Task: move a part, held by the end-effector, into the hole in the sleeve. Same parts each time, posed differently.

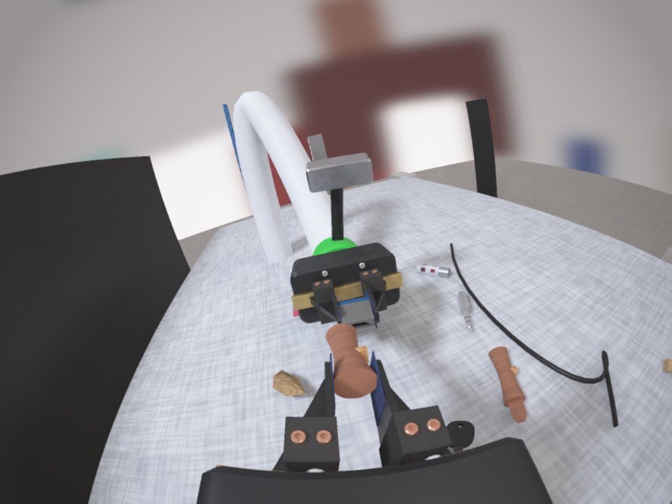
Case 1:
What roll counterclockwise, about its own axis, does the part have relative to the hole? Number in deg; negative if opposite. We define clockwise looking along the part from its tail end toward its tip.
-4
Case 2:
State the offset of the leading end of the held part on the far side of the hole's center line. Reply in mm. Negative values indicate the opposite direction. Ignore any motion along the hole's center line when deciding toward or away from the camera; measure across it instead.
-3.7
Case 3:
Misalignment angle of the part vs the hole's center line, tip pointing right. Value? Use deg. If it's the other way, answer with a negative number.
-4
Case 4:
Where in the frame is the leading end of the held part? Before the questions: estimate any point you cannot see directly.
(338,324)

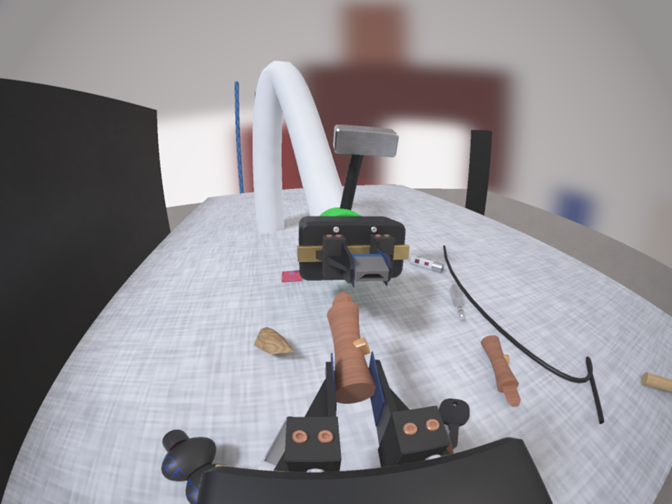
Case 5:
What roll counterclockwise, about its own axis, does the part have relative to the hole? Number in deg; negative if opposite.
25
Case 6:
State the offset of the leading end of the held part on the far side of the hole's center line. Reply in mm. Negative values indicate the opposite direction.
2.0
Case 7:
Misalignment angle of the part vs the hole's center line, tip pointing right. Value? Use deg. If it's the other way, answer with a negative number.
0
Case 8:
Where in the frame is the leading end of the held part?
(340,293)

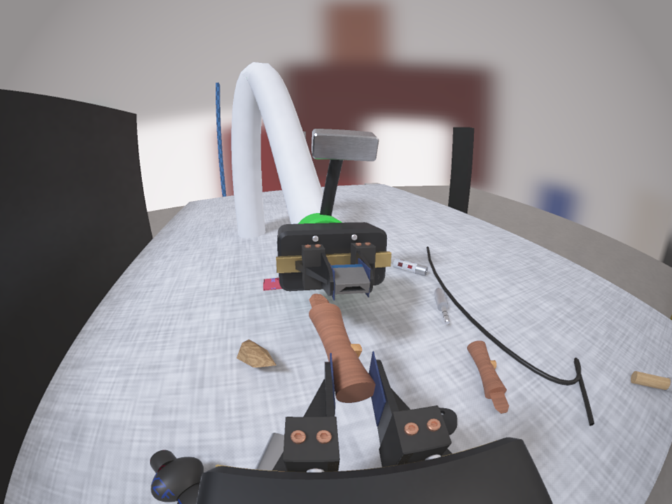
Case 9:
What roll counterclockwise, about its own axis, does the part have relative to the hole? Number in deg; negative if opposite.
-15
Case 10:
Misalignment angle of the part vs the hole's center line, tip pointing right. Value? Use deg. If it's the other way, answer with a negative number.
-8
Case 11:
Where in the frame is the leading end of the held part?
(317,294)

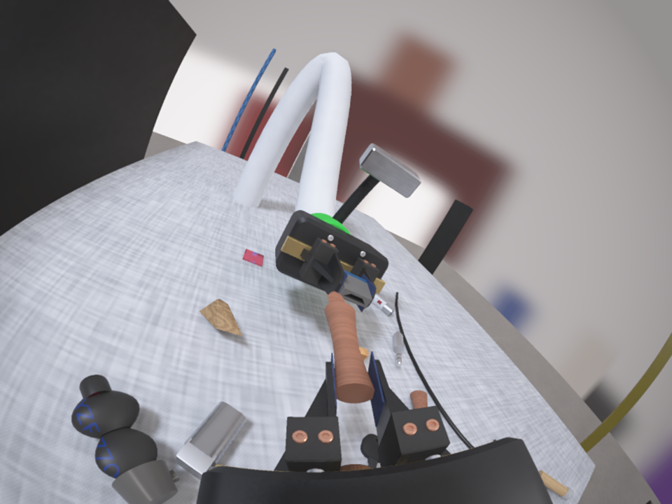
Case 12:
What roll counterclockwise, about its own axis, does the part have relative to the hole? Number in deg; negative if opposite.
-1
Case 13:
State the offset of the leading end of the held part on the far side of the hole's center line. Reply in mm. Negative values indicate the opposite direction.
-9.3
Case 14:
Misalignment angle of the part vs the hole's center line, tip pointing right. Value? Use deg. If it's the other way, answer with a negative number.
-1
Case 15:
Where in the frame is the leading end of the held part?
(336,293)

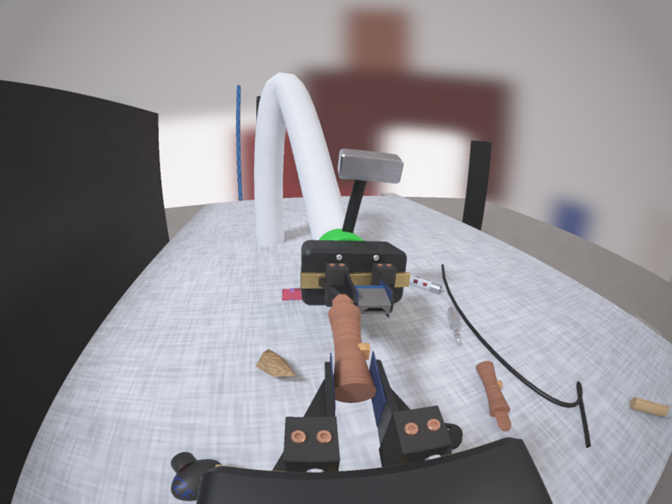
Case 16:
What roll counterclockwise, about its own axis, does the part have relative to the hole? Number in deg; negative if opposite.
2
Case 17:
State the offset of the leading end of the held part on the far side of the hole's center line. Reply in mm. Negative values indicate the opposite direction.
-19.2
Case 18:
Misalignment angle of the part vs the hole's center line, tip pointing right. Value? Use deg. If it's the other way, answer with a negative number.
1
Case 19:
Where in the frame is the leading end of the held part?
(342,295)

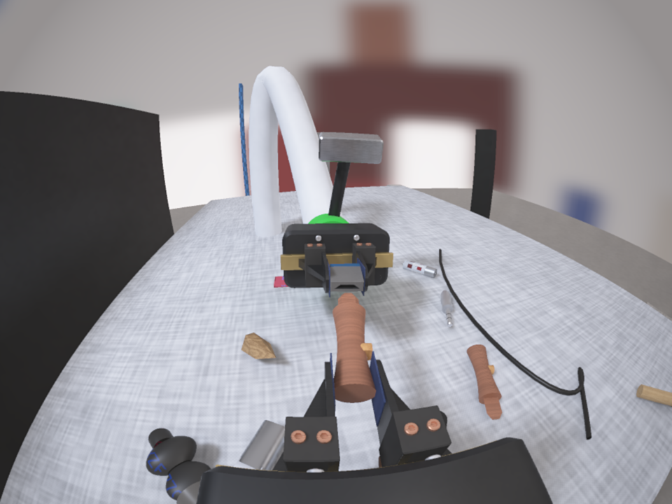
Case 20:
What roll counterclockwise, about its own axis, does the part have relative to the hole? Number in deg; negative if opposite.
-1
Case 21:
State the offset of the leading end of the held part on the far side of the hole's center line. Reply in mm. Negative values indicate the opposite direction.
0.2
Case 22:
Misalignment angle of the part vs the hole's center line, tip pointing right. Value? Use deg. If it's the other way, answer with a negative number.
3
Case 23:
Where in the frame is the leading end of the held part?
(348,293)

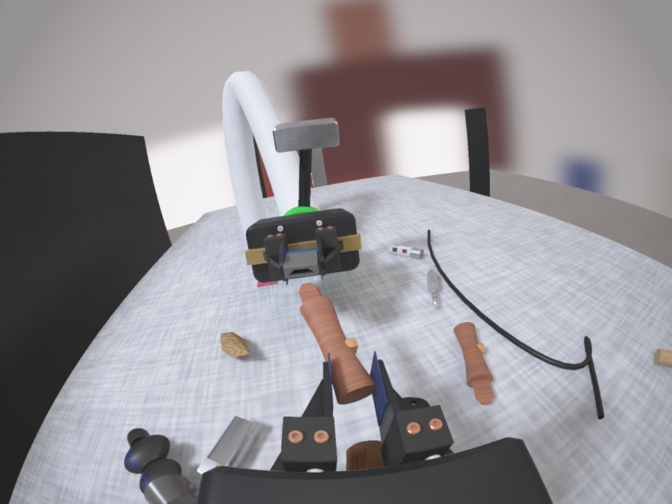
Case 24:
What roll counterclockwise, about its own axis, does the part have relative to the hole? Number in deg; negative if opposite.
-8
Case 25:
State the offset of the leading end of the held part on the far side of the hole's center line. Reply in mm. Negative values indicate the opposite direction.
2.3
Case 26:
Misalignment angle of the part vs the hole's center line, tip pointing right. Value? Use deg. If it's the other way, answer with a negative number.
-19
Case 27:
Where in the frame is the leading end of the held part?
(306,283)

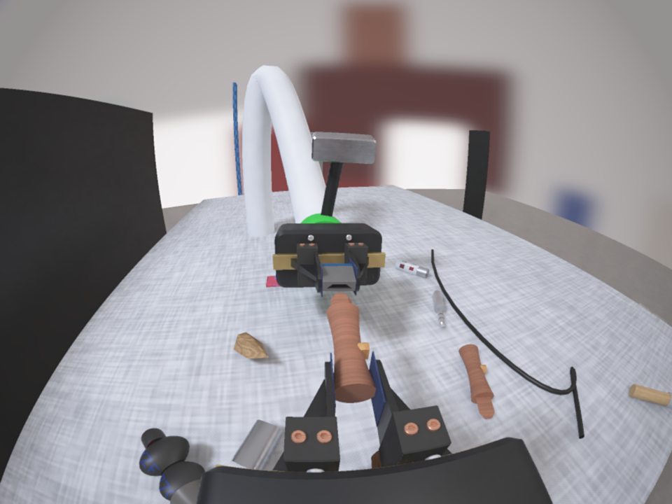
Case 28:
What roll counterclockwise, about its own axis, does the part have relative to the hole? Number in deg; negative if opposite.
0
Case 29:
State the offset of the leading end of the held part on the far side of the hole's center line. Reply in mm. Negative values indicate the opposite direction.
0.0
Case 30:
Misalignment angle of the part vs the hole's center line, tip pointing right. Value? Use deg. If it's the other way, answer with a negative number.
0
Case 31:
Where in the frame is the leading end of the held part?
(340,293)
